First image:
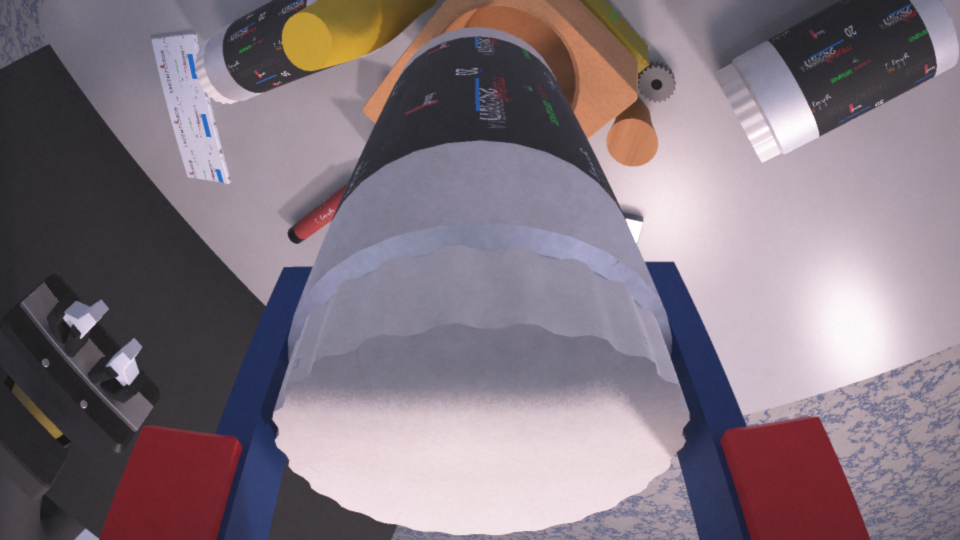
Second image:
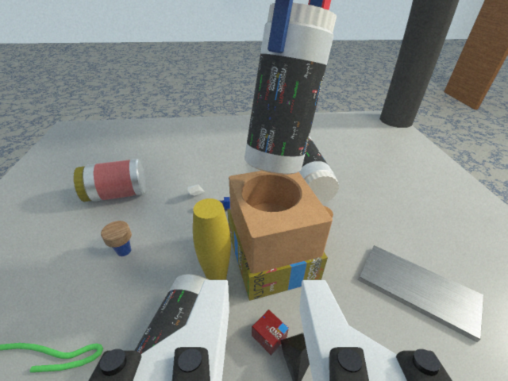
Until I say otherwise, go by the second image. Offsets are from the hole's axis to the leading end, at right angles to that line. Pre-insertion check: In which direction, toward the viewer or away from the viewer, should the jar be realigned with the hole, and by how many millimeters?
Toward the viewer, 1.3 mm
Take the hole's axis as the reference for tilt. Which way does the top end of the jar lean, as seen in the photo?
Right
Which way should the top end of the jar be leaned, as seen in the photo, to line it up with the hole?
Left
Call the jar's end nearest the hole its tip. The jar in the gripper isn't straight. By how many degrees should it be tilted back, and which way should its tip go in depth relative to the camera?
16°, tip away from the camera
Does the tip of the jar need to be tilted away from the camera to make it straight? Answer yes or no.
yes
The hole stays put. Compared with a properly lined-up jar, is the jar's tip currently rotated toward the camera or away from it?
The tip is rotated 16° toward the camera.
